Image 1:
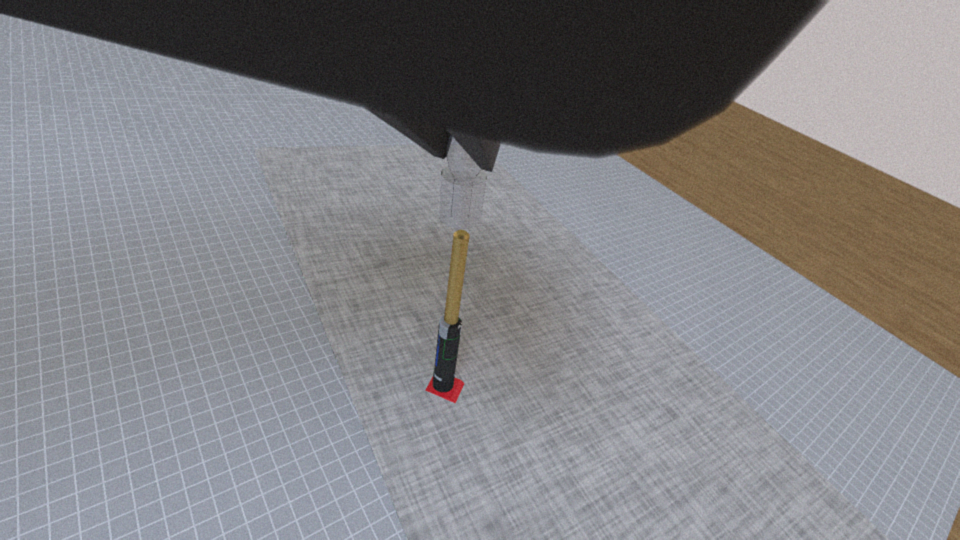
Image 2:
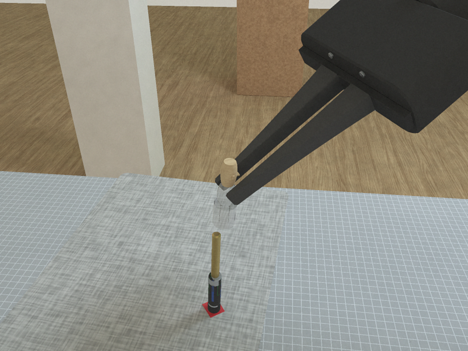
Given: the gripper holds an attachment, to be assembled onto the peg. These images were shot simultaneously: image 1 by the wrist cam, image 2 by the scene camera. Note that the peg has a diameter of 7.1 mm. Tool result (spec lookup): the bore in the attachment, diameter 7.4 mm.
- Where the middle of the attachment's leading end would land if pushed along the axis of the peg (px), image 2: [223, 231]
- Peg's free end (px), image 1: [461, 232]
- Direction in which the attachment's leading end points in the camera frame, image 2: [-0.09, 0.79, 0.60]
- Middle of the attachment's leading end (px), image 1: [459, 217]
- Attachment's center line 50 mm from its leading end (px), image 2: [229, 170]
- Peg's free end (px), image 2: [216, 233]
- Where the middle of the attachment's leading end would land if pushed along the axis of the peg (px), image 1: [457, 239]

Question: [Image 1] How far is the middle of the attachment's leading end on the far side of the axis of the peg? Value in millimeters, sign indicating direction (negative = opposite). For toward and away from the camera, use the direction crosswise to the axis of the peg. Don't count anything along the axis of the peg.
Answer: -5.7
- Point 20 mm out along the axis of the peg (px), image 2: [217, 215]
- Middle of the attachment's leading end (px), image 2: [223, 221]

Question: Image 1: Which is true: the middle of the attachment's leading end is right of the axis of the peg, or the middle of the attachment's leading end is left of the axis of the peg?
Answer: Left

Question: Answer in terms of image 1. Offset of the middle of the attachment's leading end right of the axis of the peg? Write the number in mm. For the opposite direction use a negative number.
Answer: -1.7

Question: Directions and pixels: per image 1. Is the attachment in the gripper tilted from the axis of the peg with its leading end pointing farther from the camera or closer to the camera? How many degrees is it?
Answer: Farther, 3°

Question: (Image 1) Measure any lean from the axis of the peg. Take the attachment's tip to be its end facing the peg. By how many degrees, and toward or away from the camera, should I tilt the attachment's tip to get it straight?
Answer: 3 degrees, toward the camera.
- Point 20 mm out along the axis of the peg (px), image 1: [466, 191]
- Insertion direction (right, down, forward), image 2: [-0.05, 0.78, 0.63]
